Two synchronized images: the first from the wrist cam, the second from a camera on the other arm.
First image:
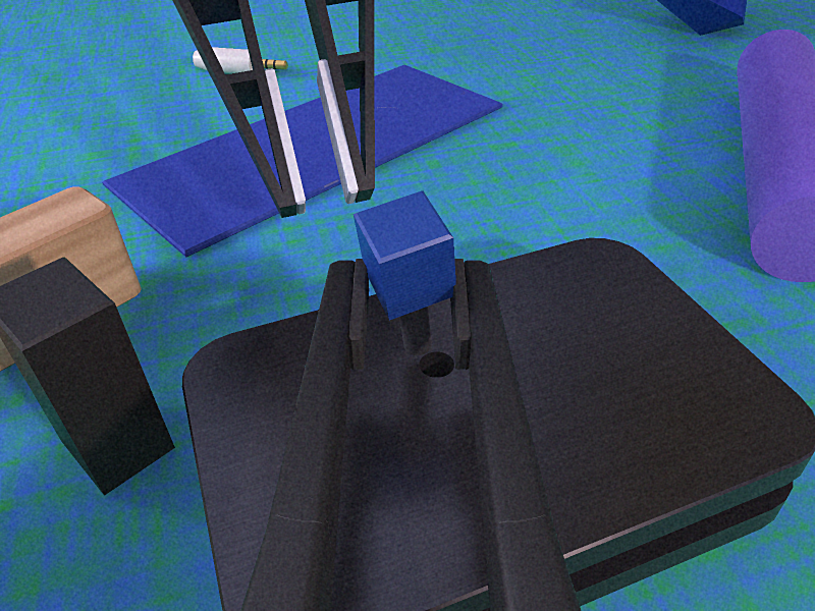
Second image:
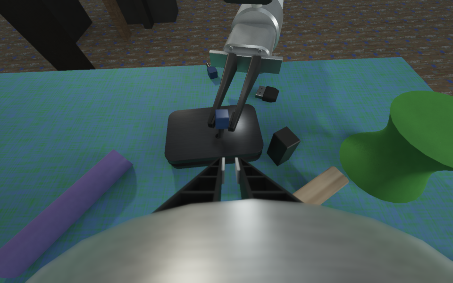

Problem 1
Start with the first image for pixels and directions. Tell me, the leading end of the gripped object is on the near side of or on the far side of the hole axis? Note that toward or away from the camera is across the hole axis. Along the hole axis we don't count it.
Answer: far side
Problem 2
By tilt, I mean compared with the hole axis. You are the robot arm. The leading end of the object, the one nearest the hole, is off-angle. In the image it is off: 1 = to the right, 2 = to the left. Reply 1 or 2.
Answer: 1
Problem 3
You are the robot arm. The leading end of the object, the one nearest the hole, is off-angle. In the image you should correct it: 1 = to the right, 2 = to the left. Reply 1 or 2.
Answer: 2
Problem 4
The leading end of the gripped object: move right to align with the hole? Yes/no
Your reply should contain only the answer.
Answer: yes
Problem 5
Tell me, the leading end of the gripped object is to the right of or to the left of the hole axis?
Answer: left
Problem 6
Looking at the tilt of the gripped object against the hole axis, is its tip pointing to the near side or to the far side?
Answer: far side
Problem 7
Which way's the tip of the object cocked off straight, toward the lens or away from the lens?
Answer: Away
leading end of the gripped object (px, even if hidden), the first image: (418, 345)
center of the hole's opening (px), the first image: (436, 364)
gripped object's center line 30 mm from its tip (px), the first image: (402, 226)
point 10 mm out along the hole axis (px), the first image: (436, 324)
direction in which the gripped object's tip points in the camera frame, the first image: [0.09, 0.63, 0.77]
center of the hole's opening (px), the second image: (218, 136)
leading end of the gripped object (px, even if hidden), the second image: (220, 136)
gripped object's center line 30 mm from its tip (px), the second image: (222, 114)
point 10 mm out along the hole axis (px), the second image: (217, 130)
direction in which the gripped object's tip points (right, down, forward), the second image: [-0.07, 0.63, 0.77]
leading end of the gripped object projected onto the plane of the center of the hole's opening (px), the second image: (220, 138)
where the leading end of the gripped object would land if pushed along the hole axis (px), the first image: (418, 357)
